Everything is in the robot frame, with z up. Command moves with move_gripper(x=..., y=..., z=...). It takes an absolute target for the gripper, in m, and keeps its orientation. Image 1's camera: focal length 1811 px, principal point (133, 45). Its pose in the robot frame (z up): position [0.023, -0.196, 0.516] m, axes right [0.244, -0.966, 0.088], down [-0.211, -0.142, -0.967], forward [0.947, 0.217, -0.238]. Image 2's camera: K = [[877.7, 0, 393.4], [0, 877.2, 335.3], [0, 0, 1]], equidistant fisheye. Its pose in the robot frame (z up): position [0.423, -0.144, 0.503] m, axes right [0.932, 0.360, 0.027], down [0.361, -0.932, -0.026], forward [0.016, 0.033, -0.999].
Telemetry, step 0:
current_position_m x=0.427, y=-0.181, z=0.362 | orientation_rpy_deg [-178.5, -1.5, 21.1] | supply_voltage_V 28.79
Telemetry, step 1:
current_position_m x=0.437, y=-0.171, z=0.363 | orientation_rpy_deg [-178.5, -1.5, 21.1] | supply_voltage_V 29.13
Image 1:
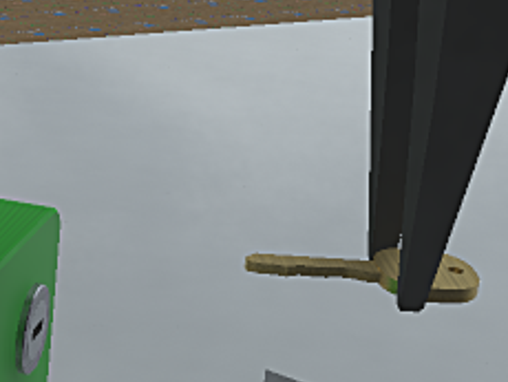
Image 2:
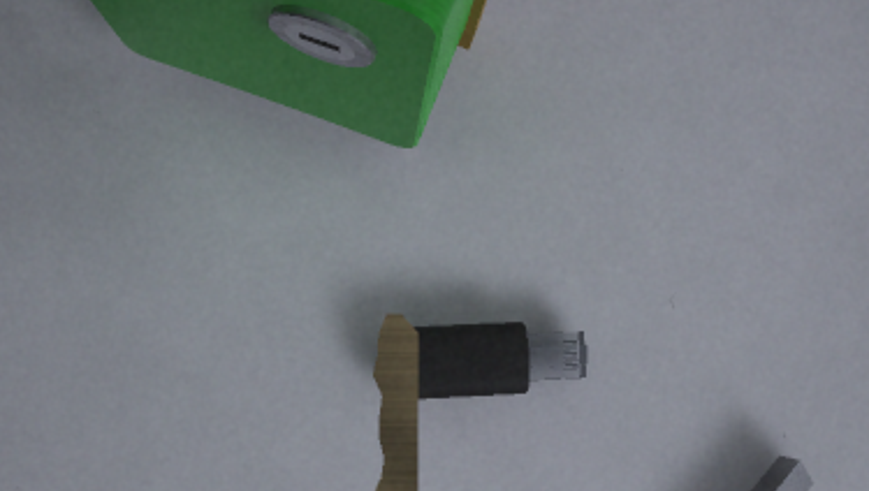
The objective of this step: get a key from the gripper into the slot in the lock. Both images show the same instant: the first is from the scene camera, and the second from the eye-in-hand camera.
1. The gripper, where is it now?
x=0.437, y=-0.171, z=0.363
